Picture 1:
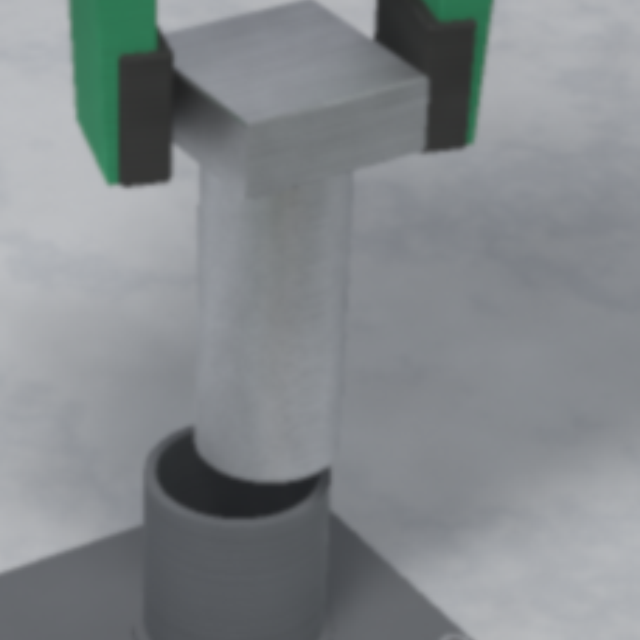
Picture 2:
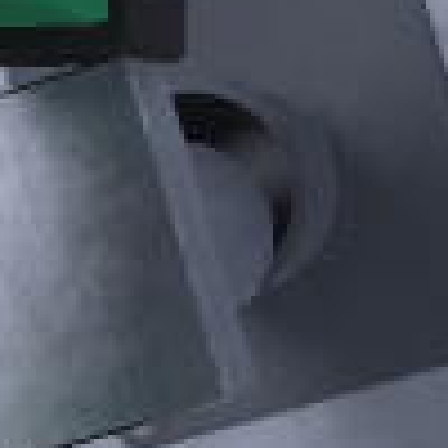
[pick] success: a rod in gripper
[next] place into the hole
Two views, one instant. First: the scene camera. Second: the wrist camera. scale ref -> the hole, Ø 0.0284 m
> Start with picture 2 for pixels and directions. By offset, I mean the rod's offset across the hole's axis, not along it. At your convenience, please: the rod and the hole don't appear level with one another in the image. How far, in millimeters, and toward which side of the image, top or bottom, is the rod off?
Toward the bottom, 5 mm

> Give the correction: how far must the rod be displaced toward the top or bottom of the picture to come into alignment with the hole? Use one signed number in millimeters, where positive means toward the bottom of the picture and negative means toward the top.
-5 mm
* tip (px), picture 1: (268, 439)
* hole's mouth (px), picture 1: (237, 471)
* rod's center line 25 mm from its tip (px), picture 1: (272, 315)
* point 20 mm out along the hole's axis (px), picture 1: (240, 373)
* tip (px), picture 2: (182, 235)
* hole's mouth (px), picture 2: (191, 194)
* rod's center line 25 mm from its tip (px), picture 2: (136, 246)
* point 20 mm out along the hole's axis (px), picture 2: (157, 199)
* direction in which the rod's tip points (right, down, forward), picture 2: [0.22, -0.02, 0.98]
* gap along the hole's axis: 6 mm
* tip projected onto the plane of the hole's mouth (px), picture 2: (191, 233)
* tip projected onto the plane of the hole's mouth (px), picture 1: (267, 467)
